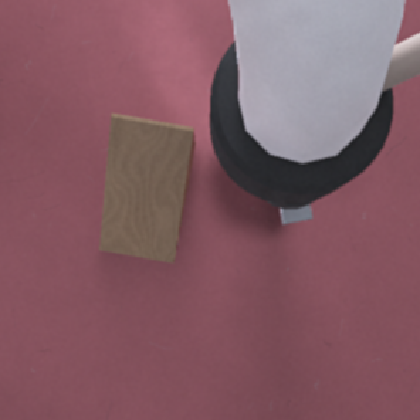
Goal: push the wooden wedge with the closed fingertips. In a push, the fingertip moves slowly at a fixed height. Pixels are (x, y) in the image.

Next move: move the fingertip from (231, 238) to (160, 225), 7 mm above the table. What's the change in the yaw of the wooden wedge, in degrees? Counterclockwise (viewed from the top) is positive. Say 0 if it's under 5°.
-22
